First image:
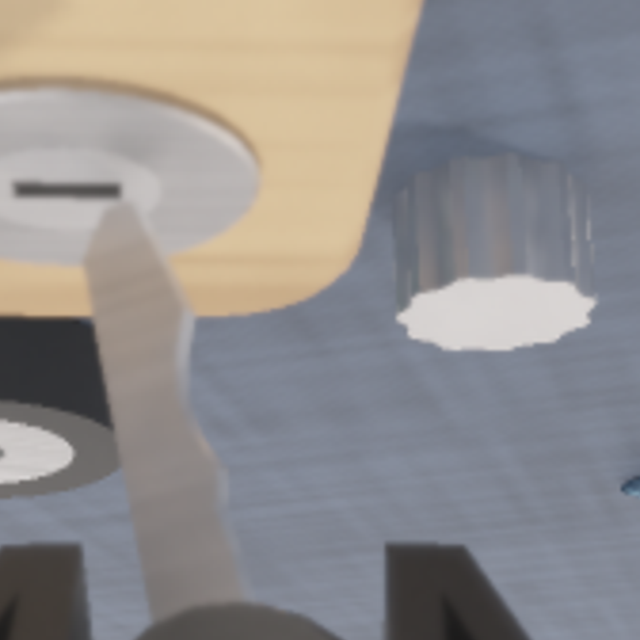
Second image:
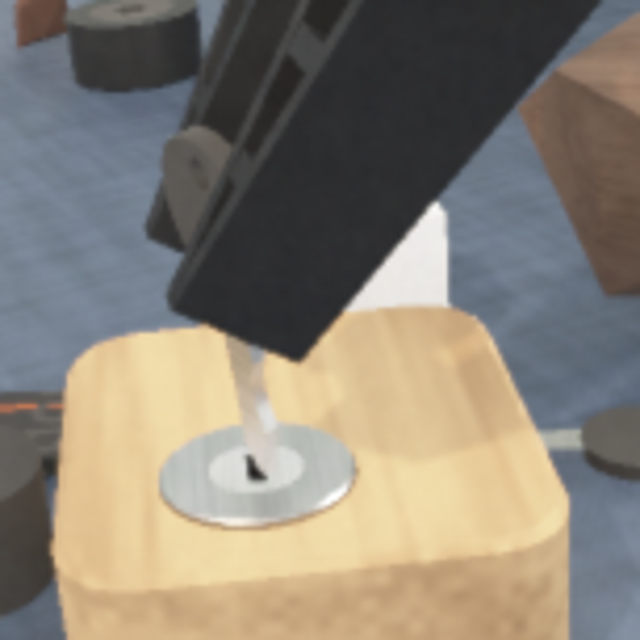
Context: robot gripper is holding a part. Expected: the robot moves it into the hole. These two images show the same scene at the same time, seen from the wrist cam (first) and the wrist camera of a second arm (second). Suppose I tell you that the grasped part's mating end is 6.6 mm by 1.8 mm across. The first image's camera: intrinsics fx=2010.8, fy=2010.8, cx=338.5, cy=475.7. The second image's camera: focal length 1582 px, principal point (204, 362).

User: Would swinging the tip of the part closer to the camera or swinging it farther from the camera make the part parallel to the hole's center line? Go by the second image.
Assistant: Closer
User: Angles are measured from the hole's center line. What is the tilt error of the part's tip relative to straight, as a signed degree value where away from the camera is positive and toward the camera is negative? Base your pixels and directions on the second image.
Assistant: +10.7°
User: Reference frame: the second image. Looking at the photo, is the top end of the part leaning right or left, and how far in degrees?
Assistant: Left, 4.6°
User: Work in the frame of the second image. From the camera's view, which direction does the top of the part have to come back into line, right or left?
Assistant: Right
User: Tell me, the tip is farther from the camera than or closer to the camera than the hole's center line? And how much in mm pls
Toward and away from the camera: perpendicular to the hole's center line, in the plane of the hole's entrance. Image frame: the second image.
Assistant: 3.7 mm closer
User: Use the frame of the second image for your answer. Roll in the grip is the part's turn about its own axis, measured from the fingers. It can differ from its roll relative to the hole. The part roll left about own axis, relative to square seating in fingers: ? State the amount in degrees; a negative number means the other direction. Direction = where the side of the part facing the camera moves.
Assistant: -21.1
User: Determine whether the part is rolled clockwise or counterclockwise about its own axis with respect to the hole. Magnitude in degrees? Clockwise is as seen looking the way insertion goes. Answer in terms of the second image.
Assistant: 27.3° counterclockwise
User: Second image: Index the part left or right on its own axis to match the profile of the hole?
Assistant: Left
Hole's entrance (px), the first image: (67, 190)
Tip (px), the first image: (123, 207)
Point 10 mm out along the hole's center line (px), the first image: (66, 327)
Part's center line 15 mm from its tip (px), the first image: (166, 421)
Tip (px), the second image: (268, 468)
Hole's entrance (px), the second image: (256, 468)
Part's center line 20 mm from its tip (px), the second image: (244, 343)
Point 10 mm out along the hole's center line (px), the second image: (250, 400)
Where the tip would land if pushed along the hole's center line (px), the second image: (270, 481)
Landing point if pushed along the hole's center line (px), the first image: (123, 180)
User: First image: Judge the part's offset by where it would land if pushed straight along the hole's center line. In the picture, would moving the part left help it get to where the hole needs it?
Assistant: Yes
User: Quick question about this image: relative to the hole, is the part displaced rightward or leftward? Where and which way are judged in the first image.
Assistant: It's displaced rightward.
